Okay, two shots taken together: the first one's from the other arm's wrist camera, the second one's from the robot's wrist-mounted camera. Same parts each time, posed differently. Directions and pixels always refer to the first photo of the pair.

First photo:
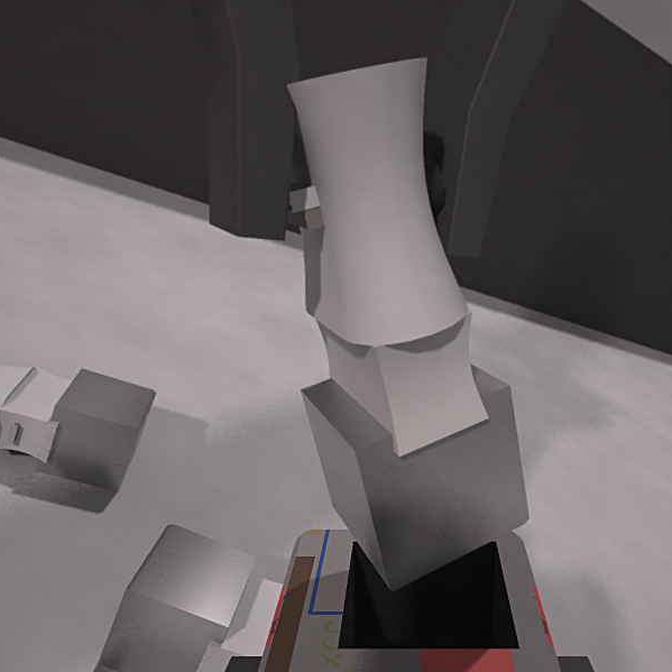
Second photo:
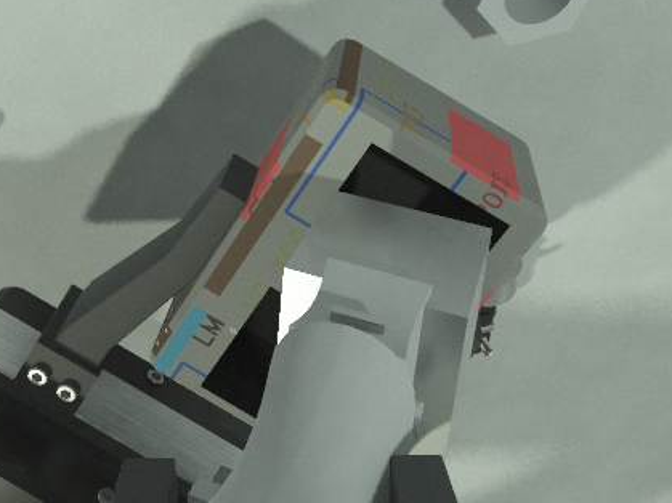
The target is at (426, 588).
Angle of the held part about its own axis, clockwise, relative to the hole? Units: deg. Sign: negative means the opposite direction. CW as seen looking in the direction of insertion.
-26
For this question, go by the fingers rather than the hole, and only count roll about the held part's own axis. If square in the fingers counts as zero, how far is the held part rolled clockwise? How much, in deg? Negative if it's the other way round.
+5
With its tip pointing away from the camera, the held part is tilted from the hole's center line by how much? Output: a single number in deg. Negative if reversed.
+5
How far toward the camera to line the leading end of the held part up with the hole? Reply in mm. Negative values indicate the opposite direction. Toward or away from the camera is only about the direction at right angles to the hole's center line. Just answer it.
+2.6
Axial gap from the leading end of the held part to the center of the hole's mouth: 14.8 mm

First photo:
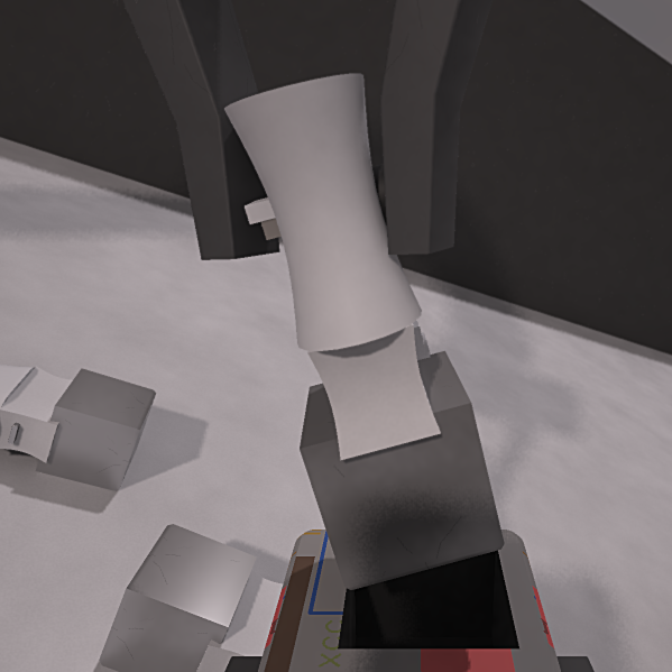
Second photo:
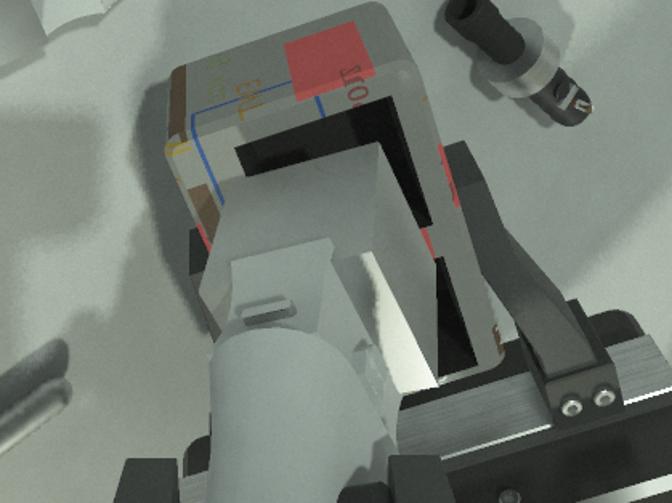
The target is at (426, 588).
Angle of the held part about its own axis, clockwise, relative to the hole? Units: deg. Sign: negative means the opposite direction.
-5
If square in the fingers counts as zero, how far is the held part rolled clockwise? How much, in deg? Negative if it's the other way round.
-23
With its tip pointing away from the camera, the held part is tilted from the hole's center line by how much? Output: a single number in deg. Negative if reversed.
+1
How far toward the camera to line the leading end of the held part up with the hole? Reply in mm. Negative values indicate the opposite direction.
+2.2
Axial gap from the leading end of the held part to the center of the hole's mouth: 13.1 mm

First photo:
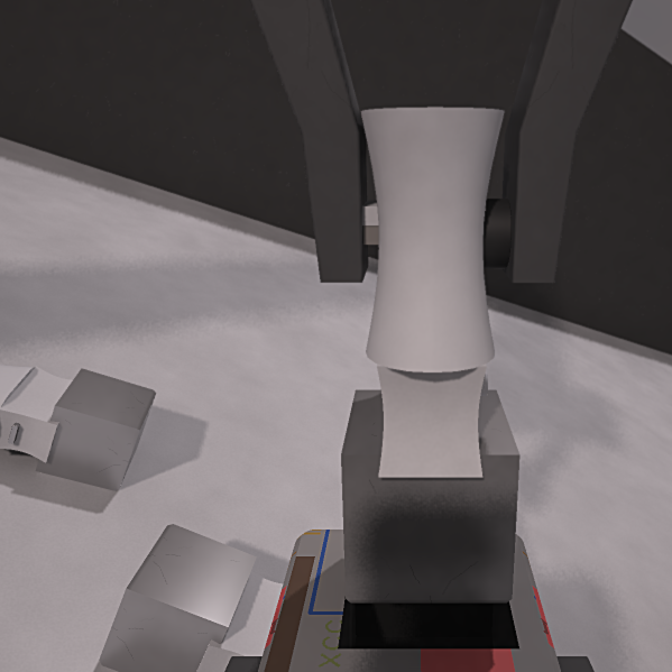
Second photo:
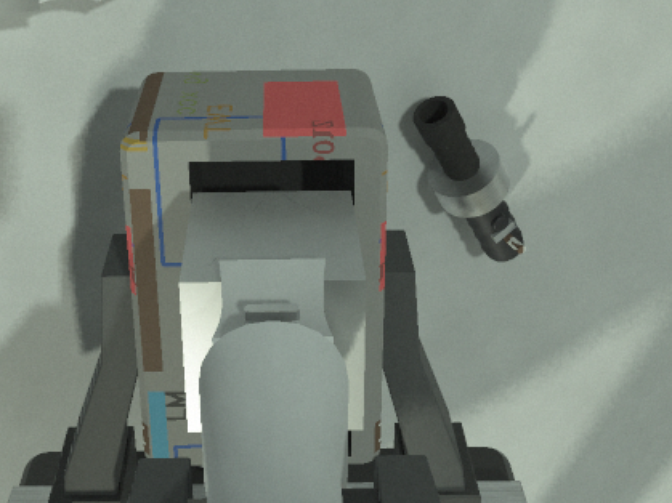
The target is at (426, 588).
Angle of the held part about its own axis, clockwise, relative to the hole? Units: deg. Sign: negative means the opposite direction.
0
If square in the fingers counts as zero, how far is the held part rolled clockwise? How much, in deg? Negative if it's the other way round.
0
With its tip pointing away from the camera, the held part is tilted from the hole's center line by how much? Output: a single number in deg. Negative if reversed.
0
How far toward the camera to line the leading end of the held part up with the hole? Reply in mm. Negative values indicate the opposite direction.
0.0
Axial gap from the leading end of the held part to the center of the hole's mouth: 8.0 mm

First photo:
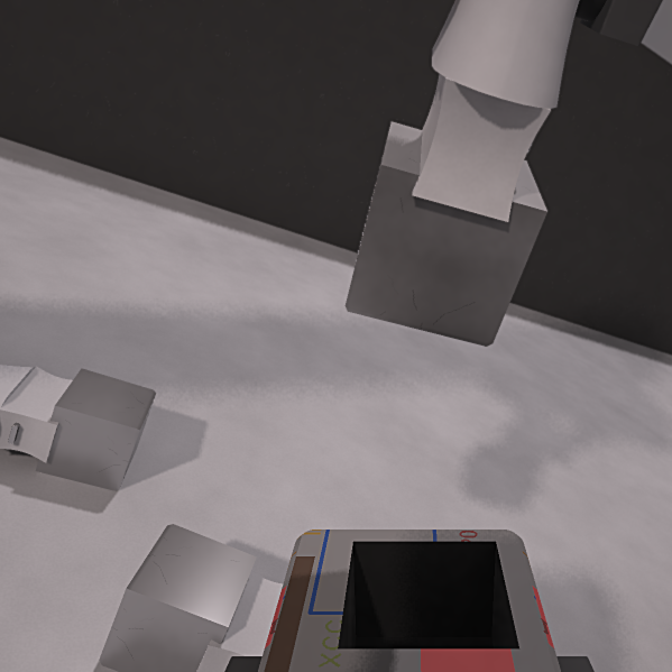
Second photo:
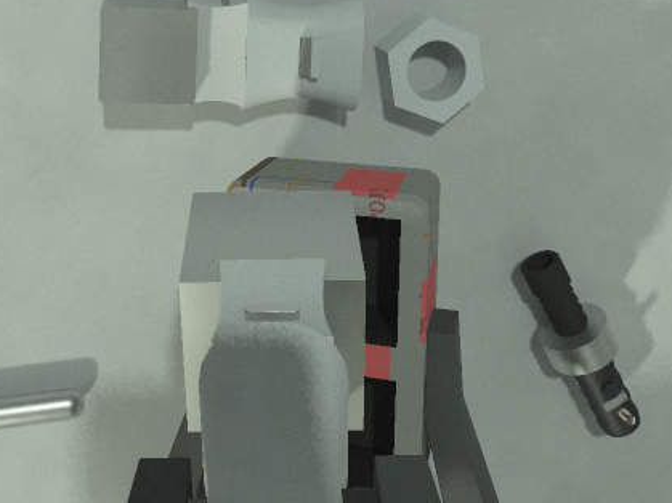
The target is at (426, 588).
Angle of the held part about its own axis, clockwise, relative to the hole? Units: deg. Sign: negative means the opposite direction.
0
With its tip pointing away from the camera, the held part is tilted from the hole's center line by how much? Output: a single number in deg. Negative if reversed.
+16
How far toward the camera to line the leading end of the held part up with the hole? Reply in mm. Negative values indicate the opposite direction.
+22.6
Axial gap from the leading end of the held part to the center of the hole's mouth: 56.5 mm
